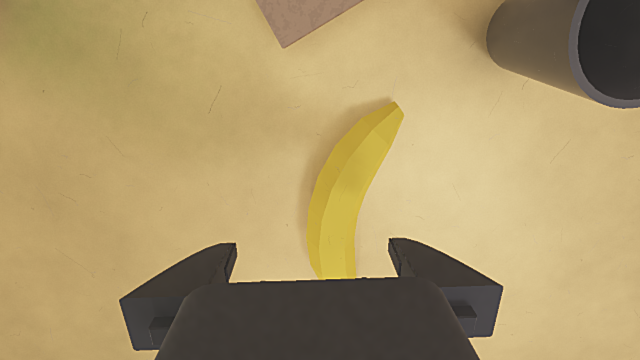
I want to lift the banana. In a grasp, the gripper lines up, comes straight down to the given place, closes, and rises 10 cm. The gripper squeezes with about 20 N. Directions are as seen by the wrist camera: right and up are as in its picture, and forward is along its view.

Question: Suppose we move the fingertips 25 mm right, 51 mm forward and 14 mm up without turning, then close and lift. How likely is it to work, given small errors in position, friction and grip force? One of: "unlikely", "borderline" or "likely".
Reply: borderline
